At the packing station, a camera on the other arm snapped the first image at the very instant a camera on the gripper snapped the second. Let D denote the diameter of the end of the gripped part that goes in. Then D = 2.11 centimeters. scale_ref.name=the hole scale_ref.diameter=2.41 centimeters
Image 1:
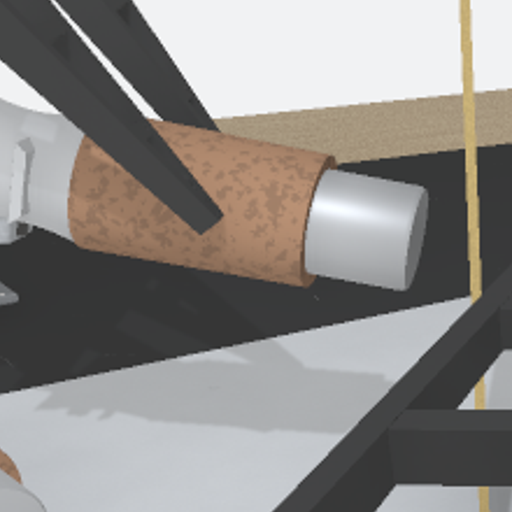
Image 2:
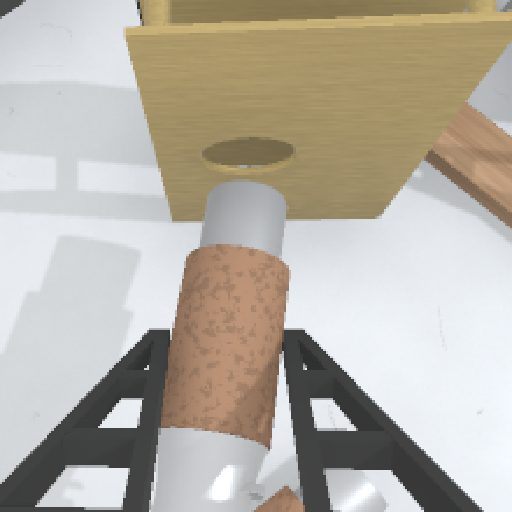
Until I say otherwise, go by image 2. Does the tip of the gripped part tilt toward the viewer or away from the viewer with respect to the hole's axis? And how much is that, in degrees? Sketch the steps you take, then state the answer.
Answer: If it were straight, the gripped part would be seen about 72° from end-on
It's seen about 61° from end-on
Its back end leans 72 - 61 = 11° toward the viewer, so its tip points away from the viewer
Answer: away, 11 degrees

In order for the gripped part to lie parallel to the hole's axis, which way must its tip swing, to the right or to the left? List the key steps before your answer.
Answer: Tip at (247, 200)
50 mm back along its center line: (220, 381)
If it were straight, that would be at (250, 389)
The difference has a component of 29.4 px to the left
At about 4.02 px/mm, that's 29.4 / 4.02 = 7.3 mm
Its back end leans asin(7.3 / 50) = 8° that way, so its tip points to the right
Answer: left

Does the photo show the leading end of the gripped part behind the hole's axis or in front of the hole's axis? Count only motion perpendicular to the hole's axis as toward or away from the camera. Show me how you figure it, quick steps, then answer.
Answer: Image 2: tip at (247, 200), hole at (248, 157)
Image 1: tip at (416, 239), hole at (468, 219)
Let g be the gap along the axis, d the offset away from image 2's camera, and s the offset to the right in image 2
s ≈ -0.4 mm
In image 2 it looks 11.1 mm out along the axis: 0.93 g + 0.36 d = 11.1
In image 1 it looks 3.5 mm across the axis (down is positive): 0.97 d + 0.22 s = 3.5
Solving: g = 10.5 mm, d = 3.7 mm
Answer: behind

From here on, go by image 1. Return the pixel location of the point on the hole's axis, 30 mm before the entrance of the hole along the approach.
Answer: (315, 225)

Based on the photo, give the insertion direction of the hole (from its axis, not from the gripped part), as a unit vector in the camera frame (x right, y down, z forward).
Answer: [0.99, -0.04, 0.09]

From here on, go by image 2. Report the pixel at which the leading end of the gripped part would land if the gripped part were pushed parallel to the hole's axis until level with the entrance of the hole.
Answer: (247, 162)

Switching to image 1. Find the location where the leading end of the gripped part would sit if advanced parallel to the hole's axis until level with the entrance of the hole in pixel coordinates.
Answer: (469, 237)
